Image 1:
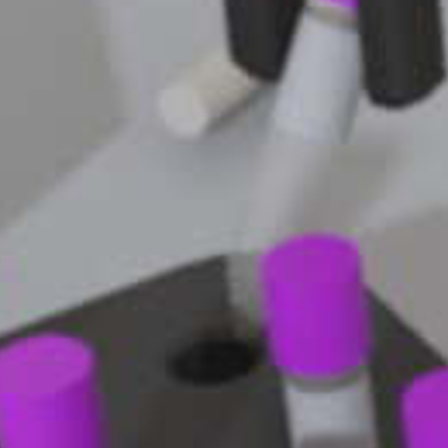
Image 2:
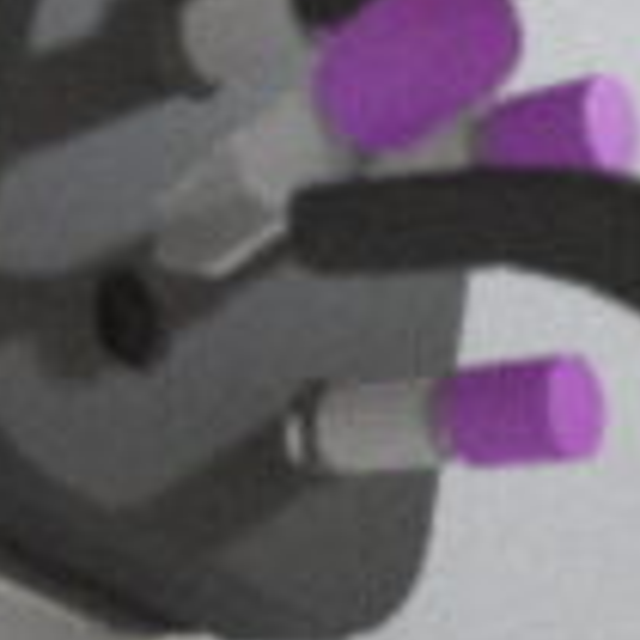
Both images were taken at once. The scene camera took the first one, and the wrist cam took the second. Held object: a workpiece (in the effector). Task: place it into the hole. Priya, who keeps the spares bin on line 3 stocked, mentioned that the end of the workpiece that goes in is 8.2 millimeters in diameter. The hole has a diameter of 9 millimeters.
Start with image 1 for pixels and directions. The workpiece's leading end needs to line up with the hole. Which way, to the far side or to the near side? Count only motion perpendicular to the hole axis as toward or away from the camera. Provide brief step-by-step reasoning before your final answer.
Image 1: tip at (244, 335), hole at (214, 355)
Image 2: tip at (165, 256), hole at (134, 316)
Let g be the gap along the axis, d the offset away from image 1's camera, and s the offset to the right in image 1
s ≈ 3.5 mm
In image 1 it looks 1.6 mm out along the axis: 0.82 g + 0.57 d = 1.6
In image 2 it looks 3.6 mm out along the axis: 0.75 g - 0.52 d - 0.4 s = 3.6
Solving: g = 4.3 mm, d = -3.4 mm
So: far side

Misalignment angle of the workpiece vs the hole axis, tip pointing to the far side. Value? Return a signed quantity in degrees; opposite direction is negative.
-12

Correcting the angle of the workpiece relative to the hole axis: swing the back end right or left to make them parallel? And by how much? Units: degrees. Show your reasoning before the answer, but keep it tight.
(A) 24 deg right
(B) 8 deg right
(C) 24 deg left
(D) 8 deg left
Tip at (244, 335)
30 mm back along its center line: (325, 75)
If it were straight, that would be at (208, 94)
The difference has a component of 119.7 px right
At about 9.82 px/mm, that's 119.7 / 9.82 = 12.2 mm
Its back end leans asin(12.2 / 30) = 24° that way, so its tip points left
So: C

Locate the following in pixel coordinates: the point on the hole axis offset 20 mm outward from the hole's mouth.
(190, 199)

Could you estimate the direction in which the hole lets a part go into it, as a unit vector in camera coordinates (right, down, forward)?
[0.03, 0.85, 0.53]

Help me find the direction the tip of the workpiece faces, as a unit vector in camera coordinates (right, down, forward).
[-0.32, 0.92, 0.24]

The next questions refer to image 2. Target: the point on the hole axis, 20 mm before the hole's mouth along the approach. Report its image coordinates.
(314, 284)

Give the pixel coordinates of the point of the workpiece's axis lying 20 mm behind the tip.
(262, 179)

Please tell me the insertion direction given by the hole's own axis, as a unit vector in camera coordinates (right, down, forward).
[-0.65, 0.09, 0.76]

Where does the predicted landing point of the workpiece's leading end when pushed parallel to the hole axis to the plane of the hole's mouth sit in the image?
(129, 263)

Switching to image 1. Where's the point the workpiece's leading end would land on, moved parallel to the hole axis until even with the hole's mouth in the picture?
(249, 368)
